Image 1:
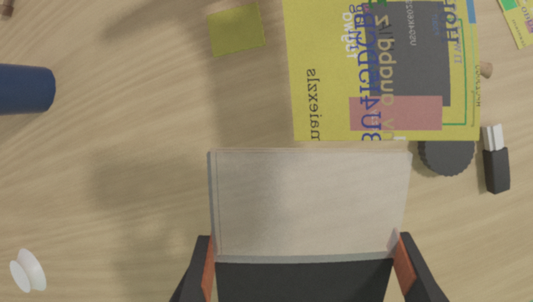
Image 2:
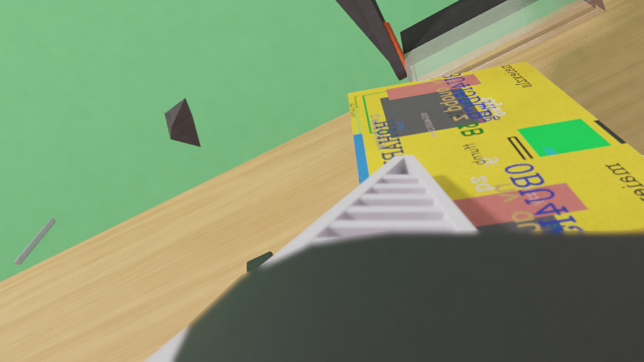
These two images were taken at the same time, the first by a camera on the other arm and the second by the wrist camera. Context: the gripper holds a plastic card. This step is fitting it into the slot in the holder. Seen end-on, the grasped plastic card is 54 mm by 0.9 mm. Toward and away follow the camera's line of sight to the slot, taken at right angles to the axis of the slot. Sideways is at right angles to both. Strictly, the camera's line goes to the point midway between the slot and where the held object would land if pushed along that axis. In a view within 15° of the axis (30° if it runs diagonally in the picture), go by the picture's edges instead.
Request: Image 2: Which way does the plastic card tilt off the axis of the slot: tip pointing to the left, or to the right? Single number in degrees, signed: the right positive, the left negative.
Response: -5
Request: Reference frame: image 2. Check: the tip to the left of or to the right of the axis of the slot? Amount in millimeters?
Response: left, 20 mm
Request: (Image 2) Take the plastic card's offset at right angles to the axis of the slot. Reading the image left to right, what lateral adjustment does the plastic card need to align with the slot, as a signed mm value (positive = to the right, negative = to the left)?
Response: +20 mm
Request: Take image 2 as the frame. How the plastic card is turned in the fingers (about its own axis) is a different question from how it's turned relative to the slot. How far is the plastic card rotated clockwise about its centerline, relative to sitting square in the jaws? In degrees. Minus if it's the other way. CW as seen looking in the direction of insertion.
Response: -11
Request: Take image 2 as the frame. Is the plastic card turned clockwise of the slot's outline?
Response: Yes.
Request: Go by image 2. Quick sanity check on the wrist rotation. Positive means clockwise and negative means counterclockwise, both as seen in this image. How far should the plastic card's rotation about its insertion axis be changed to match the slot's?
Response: -20°
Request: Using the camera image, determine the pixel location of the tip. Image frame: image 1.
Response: (388, 140)
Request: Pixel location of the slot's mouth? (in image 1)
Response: (313, 149)
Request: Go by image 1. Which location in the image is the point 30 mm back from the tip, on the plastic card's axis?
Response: (382, 30)
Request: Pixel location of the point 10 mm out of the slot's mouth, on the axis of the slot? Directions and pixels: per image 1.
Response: (314, 113)
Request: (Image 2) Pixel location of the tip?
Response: (435, 78)
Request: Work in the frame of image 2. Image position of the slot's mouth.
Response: (502, 52)
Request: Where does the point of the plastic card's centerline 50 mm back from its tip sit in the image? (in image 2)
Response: (479, 148)
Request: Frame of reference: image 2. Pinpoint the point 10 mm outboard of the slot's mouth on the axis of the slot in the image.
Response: (510, 63)
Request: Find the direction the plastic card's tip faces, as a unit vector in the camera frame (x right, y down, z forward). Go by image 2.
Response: [0.00, -0.48, 0.88]
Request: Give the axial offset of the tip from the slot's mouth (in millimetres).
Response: 4 mm
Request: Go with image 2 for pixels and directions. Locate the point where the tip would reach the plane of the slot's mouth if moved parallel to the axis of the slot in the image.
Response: (434, 74)
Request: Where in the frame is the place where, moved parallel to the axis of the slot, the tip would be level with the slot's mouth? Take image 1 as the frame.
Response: (386, 153)
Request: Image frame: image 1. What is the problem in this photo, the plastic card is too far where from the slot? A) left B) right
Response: B
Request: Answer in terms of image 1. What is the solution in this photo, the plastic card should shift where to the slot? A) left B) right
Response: A
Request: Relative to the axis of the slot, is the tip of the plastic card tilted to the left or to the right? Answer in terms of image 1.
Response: right
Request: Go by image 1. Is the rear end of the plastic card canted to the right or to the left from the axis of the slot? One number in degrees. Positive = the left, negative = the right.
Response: +5
